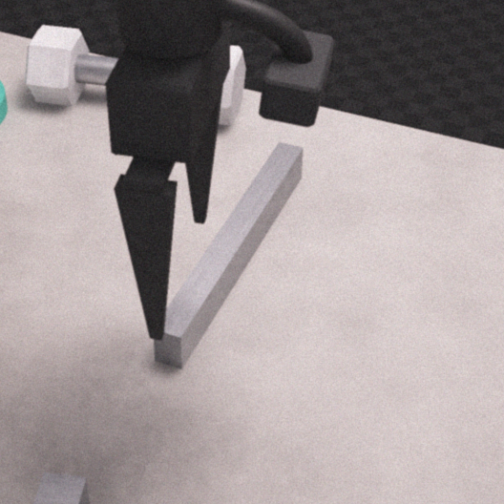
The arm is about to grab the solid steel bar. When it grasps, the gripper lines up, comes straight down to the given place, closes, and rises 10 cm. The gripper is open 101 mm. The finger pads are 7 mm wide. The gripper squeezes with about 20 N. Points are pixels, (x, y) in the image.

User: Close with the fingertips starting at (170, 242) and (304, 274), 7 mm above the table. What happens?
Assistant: It's held firmly, and lifts cleanly.
